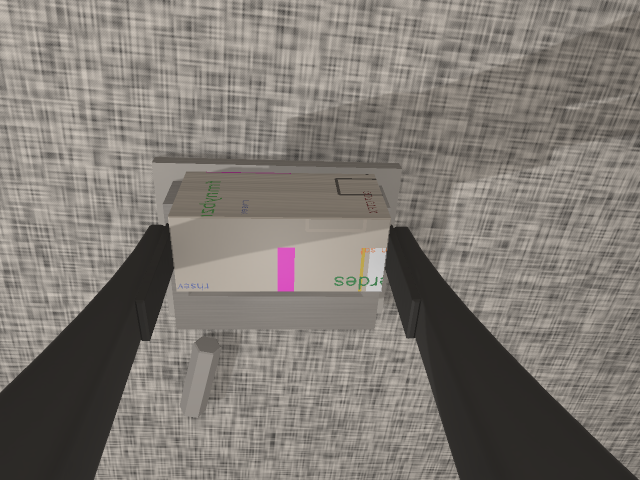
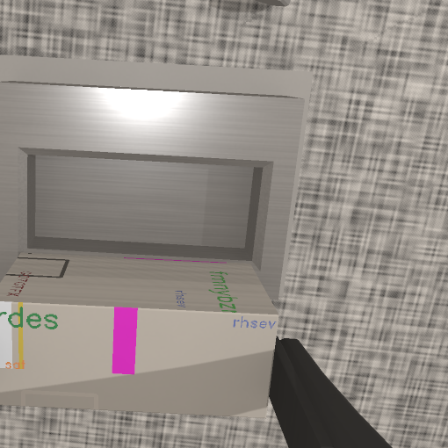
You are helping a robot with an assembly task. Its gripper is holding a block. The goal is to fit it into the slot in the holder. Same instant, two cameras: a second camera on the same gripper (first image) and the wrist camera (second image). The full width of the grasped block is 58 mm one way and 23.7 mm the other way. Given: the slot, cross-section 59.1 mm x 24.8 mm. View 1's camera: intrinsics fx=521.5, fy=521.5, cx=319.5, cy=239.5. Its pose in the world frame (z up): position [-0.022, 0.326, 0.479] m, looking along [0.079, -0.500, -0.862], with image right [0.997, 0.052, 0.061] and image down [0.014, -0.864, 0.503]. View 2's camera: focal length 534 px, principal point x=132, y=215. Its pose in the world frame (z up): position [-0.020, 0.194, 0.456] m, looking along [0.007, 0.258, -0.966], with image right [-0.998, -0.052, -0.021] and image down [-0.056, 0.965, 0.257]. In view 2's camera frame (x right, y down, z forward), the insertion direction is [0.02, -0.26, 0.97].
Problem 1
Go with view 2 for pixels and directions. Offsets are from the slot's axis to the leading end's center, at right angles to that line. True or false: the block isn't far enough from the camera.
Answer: False
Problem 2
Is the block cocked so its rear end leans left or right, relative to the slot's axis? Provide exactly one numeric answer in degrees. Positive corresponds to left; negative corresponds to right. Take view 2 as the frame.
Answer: 0
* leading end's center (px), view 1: x=281, y=206
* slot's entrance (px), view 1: x=277, y=263
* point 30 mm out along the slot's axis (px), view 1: x=276, y=317
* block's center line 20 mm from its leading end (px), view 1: x=281, y=237
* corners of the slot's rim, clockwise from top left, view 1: x=188, y=230, x=365, y=233, x=358, y=292, x=194, y=291
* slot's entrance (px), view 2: x=142, y=210
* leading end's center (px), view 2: x=133, y=300
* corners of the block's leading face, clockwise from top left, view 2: x=21, y=252, x=250, y=263, x=241, y=347, x=22, y=336
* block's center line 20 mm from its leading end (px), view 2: x=131, y=337
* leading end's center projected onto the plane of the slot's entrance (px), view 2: x=133, y=296
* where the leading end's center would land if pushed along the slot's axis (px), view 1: x=281, y=202
